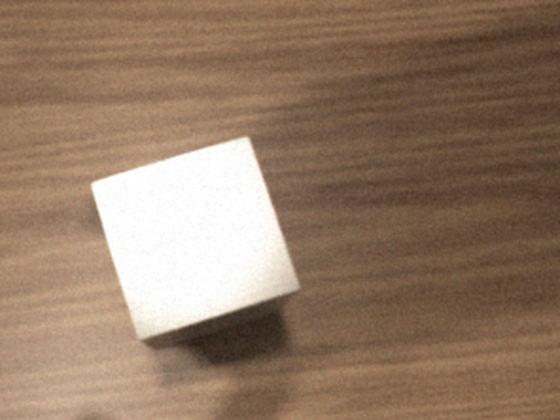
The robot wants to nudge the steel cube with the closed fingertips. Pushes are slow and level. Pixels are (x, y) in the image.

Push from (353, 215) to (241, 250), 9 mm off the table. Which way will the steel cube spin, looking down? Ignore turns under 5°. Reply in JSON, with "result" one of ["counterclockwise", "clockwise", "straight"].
{"result": "straight"}
